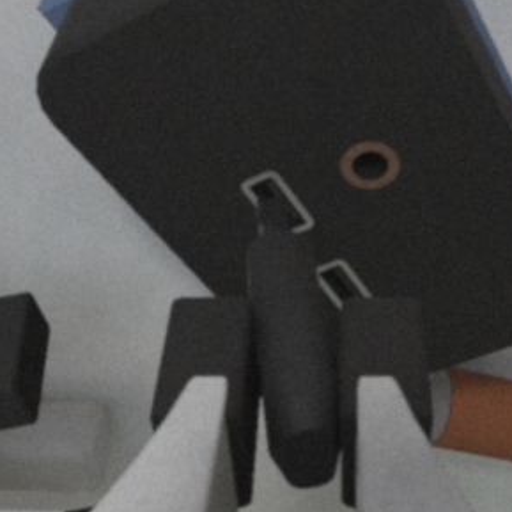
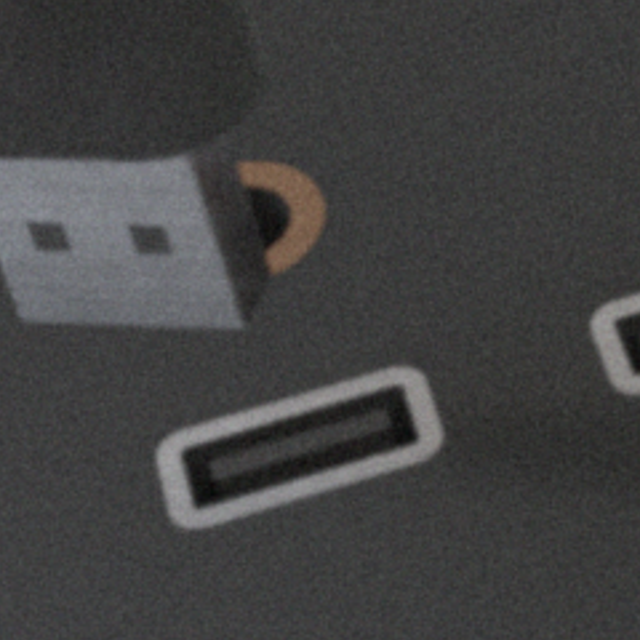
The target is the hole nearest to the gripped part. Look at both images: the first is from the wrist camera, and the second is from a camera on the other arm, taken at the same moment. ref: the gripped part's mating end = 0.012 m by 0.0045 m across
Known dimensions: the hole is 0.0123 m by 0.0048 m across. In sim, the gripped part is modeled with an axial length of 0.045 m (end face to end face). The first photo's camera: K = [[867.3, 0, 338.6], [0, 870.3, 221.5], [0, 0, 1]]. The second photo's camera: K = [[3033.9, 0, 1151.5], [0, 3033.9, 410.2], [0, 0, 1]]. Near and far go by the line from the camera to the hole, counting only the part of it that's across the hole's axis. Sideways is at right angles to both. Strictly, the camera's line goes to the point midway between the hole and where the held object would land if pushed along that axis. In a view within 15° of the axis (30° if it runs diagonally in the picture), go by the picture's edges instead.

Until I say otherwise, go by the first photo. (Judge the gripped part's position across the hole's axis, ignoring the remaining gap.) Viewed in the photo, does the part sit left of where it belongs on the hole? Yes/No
Yes

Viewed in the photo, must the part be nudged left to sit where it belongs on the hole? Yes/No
No

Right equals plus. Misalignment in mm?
-0.8 mm

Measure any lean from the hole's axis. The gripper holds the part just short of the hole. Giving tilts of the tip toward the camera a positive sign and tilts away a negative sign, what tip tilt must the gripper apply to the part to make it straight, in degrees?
+4.6°

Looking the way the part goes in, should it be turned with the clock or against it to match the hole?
Against it

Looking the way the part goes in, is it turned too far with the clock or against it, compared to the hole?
With it

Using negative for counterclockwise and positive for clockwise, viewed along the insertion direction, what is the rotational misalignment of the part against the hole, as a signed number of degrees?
+28.8°

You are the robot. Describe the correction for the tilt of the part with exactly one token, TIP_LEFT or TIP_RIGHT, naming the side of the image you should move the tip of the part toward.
TIP_RIGHT

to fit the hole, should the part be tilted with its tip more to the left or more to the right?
right

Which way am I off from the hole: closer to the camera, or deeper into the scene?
Closer to the camera.

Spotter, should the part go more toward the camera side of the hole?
No
